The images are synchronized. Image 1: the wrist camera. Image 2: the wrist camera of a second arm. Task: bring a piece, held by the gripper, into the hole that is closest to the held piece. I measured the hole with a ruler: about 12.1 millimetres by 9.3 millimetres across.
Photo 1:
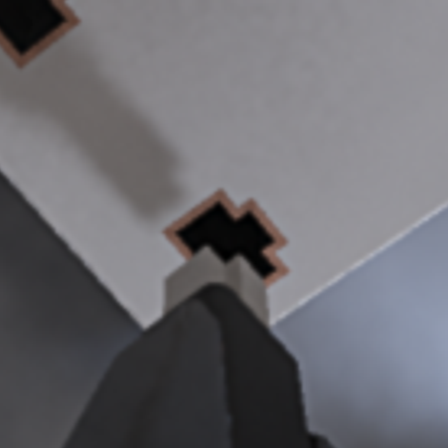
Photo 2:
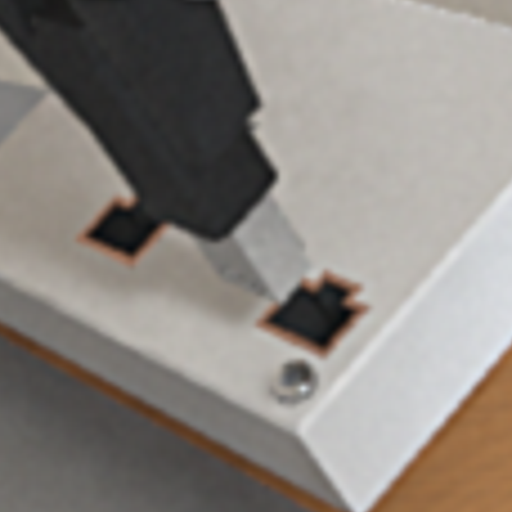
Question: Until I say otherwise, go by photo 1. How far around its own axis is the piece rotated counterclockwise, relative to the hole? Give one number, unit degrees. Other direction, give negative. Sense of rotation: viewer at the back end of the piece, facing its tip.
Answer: +2
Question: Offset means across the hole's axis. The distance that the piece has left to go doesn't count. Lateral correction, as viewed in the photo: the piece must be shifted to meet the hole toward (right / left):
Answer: Right
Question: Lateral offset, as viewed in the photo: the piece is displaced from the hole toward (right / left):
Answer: Left
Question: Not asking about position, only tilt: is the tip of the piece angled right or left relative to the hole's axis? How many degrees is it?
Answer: 0°
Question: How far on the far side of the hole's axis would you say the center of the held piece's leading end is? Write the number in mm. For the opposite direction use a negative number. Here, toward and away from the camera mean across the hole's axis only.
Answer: +1
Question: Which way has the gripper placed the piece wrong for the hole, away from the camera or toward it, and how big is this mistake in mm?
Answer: Away from the camera, 1 mm.
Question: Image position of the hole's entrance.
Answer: (226, 251)
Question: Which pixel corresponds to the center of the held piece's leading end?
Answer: (216, 295)
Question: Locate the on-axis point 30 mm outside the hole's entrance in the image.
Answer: (233, 364)
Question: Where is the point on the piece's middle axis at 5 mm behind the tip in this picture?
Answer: (217, 313)
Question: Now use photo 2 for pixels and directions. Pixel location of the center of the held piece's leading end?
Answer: (267, 274)
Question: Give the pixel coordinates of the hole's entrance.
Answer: (311, 316)
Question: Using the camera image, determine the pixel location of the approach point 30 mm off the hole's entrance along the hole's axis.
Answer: (208, 162)
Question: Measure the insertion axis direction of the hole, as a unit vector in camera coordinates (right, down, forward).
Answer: [0.49, 0.64, 0.59]
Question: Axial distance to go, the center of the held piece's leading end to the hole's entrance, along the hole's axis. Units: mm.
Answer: 11 mm
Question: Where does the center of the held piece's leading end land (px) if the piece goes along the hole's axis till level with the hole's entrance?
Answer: (302, 326)
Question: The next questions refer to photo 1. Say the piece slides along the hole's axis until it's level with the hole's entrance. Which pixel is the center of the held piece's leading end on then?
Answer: (214, 259)
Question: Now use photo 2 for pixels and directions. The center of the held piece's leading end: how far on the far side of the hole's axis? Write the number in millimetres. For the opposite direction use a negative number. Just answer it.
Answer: -1
